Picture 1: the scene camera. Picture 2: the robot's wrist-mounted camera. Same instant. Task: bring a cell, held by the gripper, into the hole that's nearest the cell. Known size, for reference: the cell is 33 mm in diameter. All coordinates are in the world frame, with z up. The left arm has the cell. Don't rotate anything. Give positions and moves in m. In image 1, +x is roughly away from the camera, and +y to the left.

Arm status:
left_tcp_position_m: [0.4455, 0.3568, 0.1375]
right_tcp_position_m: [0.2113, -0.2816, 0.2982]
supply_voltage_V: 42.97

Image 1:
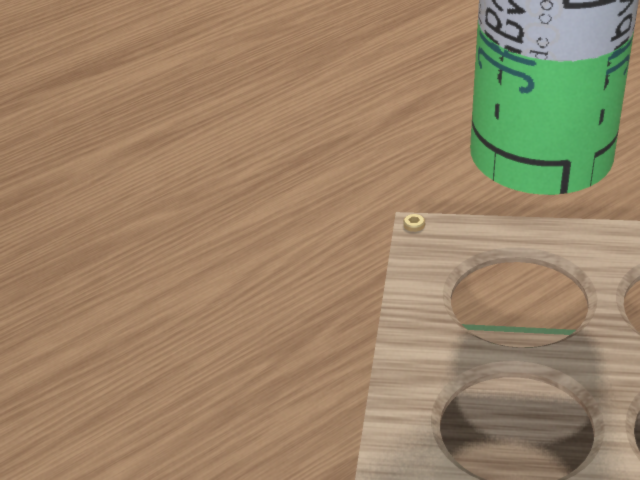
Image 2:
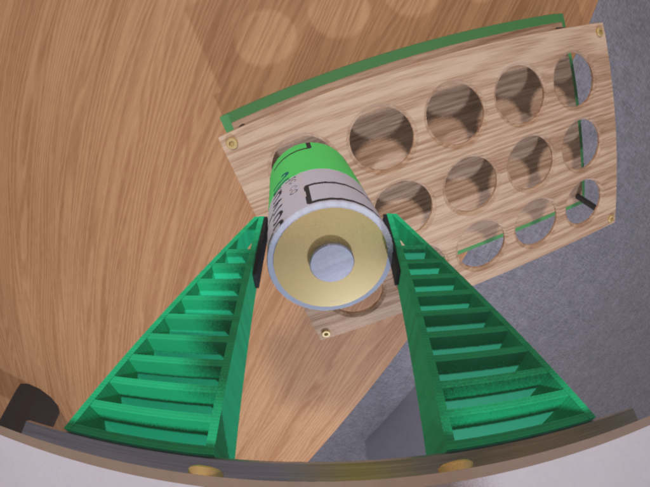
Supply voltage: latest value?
42.97 V
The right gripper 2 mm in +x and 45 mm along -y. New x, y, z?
[0.2133, -0.3266, 0.2982]
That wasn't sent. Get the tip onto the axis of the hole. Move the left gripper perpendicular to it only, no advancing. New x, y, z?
[0.4400, 0.3602, 0.1375]
